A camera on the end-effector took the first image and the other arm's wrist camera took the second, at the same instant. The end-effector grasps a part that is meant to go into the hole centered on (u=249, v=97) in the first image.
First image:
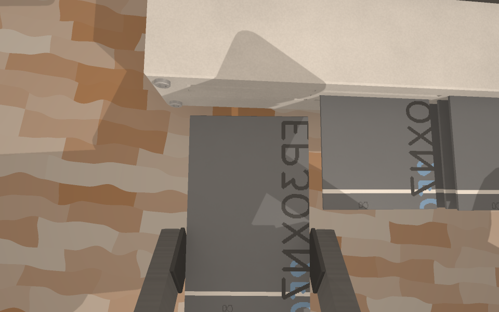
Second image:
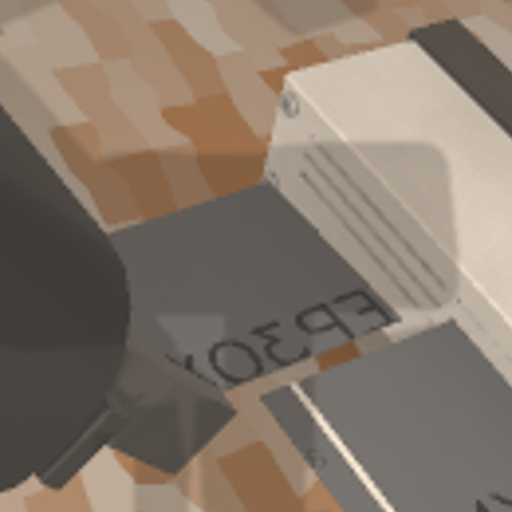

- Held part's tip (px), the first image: (249, 116)
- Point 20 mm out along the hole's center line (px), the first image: (249, 139)
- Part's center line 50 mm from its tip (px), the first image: (248, 227)
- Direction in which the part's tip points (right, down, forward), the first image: [0.01, -1.00, 0.08]
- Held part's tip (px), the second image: (332, 247)
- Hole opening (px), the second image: (364, 245)
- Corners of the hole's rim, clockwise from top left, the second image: (302, 169), (433, 321), (430, 327), (300, 175)
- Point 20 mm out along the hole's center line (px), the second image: (295, 269)
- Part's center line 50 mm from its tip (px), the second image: (146, 314)
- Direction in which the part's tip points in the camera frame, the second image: [0.88, -0.28, 0.39]
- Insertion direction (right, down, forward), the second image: [0.87, -0.26, 0.41]
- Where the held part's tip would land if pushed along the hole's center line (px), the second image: (365, 236)
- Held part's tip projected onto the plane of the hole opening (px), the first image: (249, 95)

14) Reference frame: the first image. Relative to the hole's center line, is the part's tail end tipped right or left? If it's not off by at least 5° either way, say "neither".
neither

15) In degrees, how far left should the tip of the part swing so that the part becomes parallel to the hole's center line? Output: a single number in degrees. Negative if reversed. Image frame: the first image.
+0.3

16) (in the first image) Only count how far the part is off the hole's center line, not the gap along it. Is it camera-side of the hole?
Yes.

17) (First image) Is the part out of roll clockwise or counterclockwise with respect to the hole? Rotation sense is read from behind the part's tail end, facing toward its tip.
Counterclockwise

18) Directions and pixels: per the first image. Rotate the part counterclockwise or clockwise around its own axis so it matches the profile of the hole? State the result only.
Clockwise

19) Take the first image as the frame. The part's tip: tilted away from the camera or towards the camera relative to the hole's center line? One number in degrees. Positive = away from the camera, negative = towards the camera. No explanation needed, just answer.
-1.3
